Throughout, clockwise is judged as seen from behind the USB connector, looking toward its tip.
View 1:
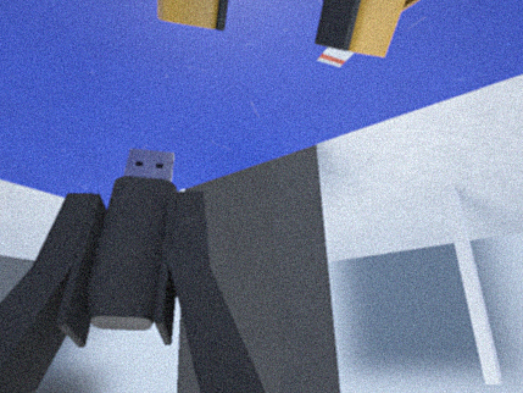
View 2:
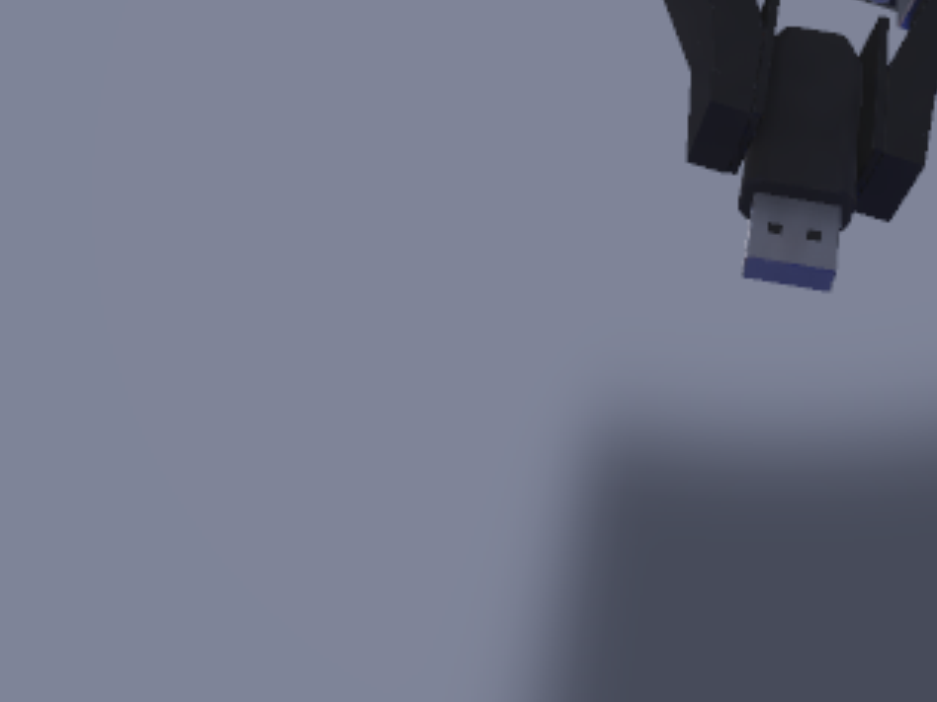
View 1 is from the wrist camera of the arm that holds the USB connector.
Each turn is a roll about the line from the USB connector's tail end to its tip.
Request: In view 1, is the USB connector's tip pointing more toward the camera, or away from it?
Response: Away
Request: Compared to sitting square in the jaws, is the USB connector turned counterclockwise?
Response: No
